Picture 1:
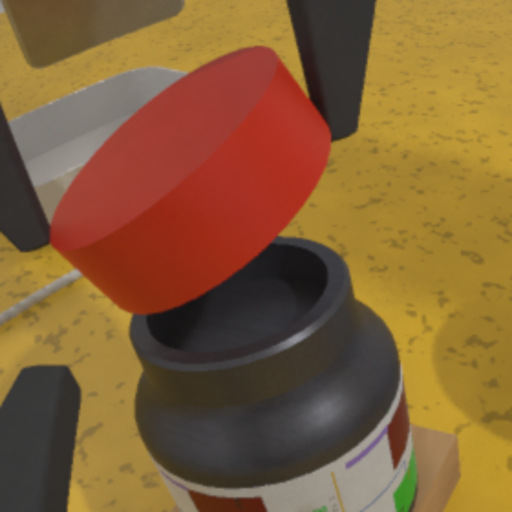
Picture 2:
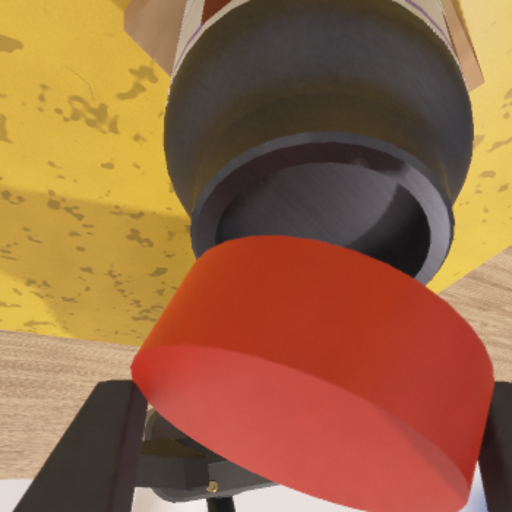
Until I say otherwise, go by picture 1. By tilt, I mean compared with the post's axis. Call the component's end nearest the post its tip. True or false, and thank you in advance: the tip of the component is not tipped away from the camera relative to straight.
False
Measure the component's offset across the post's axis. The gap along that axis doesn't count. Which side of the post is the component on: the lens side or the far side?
the lens side
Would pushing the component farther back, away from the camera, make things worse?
No
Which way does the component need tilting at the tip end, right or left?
Left
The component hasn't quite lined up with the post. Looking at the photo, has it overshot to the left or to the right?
It has overshot to the right.
